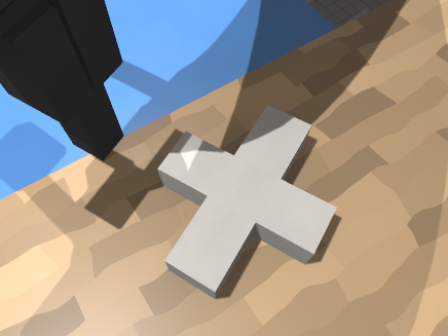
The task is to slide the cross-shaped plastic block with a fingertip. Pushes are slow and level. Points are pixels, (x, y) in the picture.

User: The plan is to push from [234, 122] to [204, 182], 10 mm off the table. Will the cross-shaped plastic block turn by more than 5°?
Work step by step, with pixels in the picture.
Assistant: In the picture, it goes mostly down.
The center of mass is at [243, 195].
The push's line passes left of the center of mass.
Pushing down, left of the center of mass, turns it counterclockwise.
Answer: Yes.
